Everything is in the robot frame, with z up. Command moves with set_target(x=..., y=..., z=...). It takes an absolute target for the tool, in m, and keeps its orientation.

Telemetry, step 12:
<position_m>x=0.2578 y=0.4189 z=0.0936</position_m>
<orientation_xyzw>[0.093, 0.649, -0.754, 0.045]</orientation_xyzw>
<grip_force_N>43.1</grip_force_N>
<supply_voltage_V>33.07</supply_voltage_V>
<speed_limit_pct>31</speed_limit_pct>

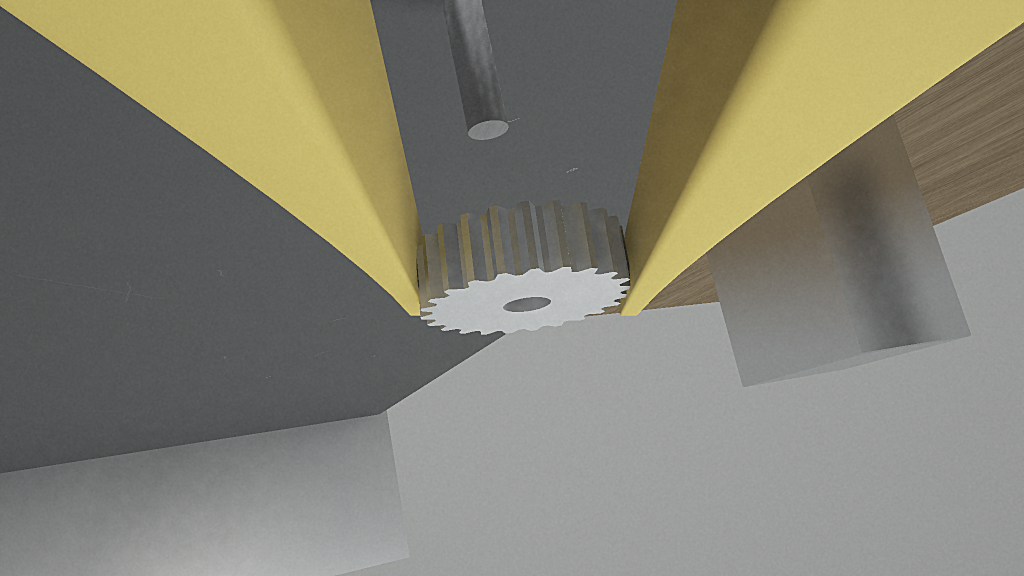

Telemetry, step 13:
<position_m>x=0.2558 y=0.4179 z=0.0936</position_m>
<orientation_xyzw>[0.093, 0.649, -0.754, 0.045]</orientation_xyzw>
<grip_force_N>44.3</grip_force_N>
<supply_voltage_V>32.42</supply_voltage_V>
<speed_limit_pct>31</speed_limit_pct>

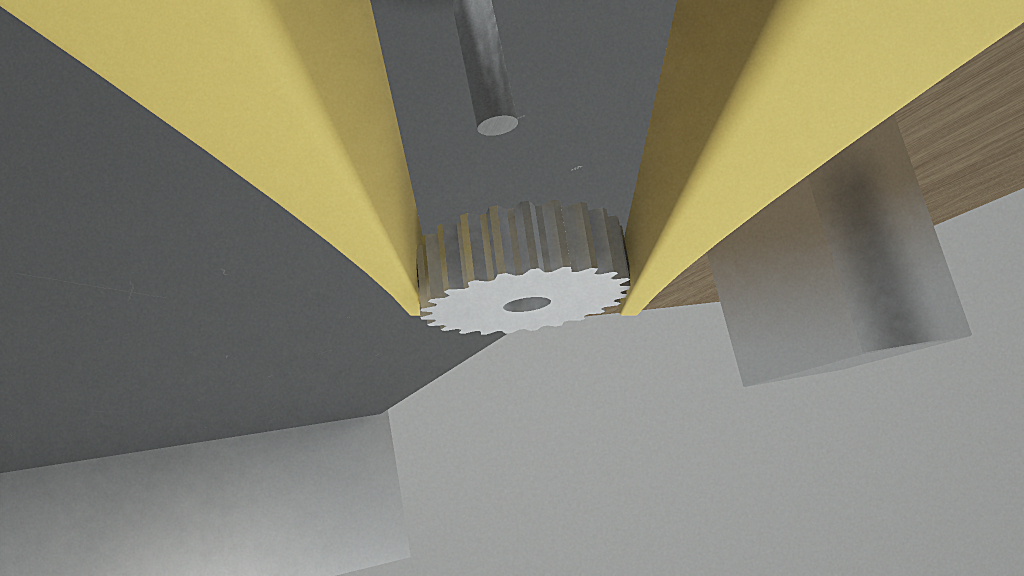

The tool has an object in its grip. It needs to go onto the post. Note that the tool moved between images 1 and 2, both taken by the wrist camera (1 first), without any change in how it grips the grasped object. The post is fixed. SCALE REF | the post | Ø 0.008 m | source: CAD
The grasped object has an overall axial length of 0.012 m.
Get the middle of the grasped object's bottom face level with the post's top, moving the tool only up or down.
set_target(x=0.2558, y=0.4179, z=0.0698)
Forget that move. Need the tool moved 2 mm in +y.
set_target(x=0.2558, y=0.4199, z=0.0936)
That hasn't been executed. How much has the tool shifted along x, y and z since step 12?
x=-0.0020 y=-0.0010 z=0.0000
